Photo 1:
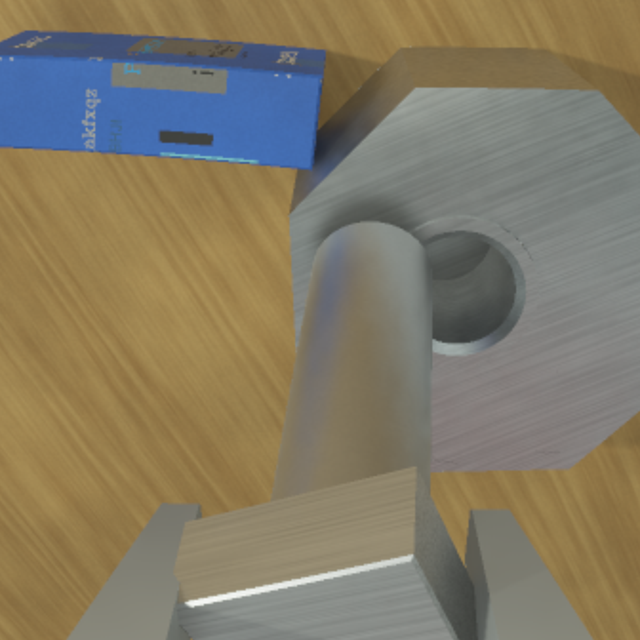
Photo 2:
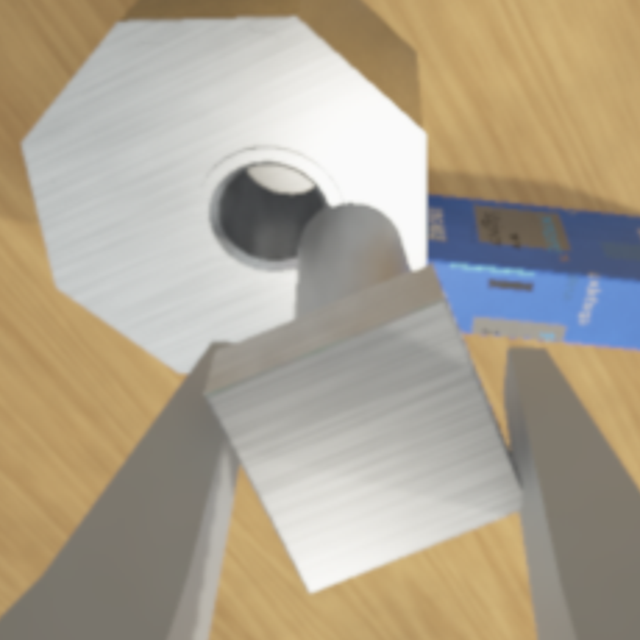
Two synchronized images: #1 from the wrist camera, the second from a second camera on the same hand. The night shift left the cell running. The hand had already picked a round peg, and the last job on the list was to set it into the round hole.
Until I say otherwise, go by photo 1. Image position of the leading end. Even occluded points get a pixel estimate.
[372, 273]
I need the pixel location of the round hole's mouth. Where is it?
[459, 294]
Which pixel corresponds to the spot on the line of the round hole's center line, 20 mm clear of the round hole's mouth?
[469, 333]
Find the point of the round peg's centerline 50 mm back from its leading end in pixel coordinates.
[357, 436]
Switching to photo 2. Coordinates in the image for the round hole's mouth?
[270, 218]
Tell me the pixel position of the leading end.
[351, 253]
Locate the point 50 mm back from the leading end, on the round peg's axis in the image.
[360, 332]
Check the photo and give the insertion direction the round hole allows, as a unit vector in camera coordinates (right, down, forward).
[0.00, -0.52, 0.85]
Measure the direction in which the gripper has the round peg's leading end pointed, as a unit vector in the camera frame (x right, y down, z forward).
[-0.07, -0.34, 0.94]
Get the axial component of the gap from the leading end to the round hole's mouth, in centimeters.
0.5 cm
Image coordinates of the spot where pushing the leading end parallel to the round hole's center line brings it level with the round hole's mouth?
[352, 243]
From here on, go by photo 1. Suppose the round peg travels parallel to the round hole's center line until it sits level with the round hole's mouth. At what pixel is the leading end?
[371, 265]
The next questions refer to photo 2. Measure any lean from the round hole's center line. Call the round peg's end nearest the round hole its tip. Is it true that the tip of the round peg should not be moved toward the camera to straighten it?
No
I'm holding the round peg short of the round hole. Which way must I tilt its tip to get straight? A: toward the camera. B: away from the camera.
A
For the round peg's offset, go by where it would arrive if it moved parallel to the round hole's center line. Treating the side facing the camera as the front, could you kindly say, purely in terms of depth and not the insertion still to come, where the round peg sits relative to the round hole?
Behind it
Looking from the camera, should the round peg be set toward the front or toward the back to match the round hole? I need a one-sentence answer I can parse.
It should be set toward the front.
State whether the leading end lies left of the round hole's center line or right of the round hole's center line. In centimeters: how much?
right, 2.0 cm
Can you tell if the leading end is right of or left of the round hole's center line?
right
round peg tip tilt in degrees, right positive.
-1.8
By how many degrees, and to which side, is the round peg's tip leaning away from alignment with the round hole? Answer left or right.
1.8 degrees, left
